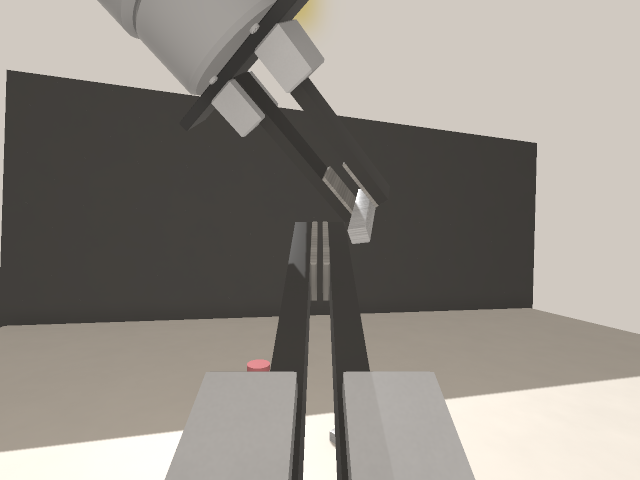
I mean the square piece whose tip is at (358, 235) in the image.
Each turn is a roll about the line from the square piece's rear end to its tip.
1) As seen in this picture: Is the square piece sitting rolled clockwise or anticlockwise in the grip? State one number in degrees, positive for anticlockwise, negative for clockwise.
-22

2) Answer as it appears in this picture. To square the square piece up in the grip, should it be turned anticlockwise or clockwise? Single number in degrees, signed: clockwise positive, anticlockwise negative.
-22

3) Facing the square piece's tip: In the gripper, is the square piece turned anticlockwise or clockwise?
Clockwise

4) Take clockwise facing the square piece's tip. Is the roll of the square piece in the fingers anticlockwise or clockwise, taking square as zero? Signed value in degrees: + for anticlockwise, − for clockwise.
-22
